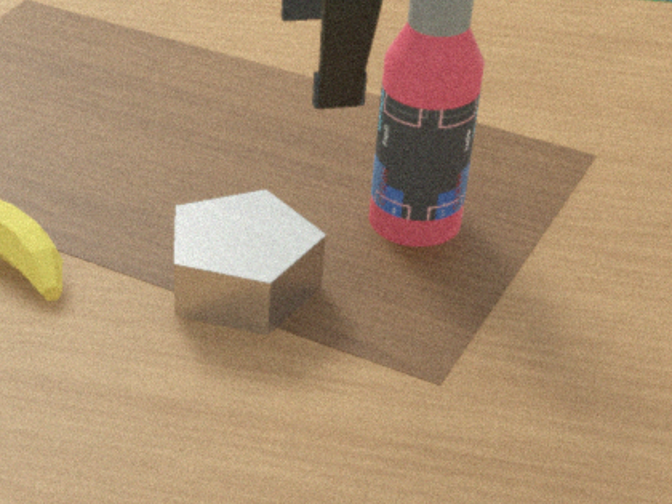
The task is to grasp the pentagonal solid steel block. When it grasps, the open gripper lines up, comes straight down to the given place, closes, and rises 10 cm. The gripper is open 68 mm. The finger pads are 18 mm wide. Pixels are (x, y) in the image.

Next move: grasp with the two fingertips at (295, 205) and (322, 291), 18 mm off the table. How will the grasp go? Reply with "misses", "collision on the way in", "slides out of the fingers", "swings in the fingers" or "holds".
slides out of the fingers
